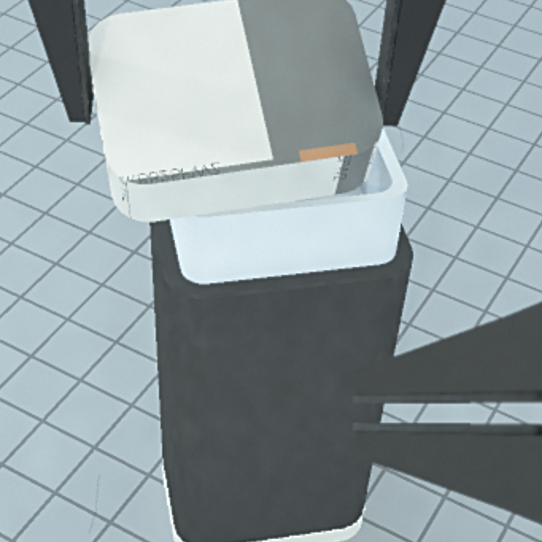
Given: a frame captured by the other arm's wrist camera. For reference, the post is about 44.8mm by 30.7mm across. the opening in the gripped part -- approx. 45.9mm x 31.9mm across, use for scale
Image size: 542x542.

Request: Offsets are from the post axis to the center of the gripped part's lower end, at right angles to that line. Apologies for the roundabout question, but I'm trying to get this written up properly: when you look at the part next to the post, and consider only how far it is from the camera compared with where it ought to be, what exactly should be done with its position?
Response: Move it farther from the camera
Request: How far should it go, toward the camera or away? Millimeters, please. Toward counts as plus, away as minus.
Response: -4.3 mm
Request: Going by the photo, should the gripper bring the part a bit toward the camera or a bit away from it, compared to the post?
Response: A bit away from the camera, 4.3 mm.
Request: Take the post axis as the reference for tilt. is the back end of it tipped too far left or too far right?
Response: right
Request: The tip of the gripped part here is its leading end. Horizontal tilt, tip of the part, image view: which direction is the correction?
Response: Right
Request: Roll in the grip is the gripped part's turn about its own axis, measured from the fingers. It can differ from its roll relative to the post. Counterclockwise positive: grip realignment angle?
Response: -10.4°
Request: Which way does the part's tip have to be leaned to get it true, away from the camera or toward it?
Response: Toward
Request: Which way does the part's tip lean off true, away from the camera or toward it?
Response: Away
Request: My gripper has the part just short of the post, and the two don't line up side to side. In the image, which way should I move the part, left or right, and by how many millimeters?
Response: Right, 10.2 mm
